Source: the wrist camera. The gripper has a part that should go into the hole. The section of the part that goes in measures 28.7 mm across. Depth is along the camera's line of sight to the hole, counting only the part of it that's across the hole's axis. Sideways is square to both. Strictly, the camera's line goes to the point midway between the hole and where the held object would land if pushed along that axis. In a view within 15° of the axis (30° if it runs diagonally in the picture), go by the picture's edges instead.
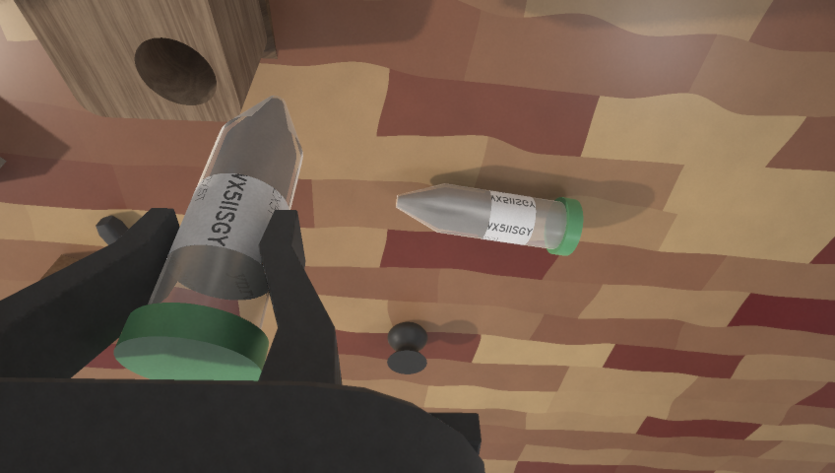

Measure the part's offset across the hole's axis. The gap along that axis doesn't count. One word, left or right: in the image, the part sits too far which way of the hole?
right
